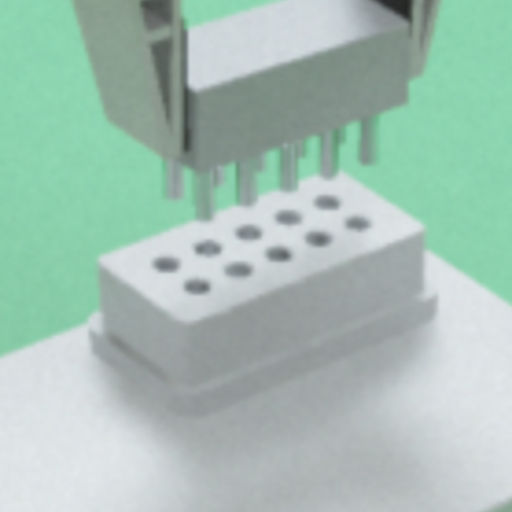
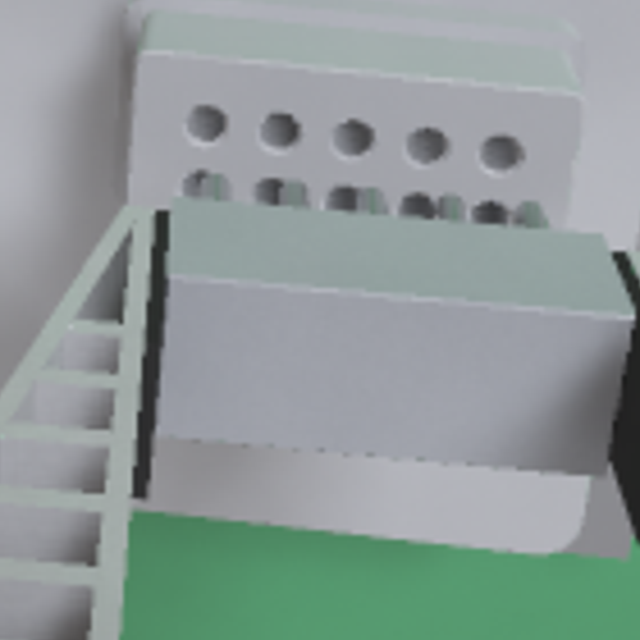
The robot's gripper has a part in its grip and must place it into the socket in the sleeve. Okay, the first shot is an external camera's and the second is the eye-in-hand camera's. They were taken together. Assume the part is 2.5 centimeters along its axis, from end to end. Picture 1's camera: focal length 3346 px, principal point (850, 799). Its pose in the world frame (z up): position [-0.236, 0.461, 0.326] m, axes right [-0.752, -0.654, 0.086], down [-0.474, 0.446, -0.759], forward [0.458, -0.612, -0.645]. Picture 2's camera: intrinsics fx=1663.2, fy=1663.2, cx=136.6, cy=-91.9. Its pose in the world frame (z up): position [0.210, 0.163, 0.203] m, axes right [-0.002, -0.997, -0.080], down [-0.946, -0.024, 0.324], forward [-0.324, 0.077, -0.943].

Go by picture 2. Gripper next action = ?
Move the part 1.4 mm to the left and 1.0 mm toward the viewer. Then slide it straight in.
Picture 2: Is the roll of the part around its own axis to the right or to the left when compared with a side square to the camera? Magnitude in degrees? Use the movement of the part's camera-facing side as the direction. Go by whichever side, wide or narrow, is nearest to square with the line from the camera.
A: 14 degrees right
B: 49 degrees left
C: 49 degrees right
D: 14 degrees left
A
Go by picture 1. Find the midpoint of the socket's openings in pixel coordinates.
(263, 243)
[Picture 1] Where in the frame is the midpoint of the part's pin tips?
(272, 178)
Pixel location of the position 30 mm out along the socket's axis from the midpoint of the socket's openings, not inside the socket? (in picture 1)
(258, 75)
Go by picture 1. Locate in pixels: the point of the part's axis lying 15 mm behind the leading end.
(272, 93)
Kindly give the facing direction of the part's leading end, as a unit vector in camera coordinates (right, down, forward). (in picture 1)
[-0.11, 0.77, 0.63]
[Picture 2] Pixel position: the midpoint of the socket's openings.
(348, 173)
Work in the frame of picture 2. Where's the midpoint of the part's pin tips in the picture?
(366, 234)
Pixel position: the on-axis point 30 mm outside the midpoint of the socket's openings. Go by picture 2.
(360, 327)
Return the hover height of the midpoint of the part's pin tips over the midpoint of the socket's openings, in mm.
11.6
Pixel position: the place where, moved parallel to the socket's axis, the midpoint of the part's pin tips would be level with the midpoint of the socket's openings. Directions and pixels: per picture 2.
(361, 180)
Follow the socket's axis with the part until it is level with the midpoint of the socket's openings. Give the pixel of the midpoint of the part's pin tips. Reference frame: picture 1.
(274, 242)
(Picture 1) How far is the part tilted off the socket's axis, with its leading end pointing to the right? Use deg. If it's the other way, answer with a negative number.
-1
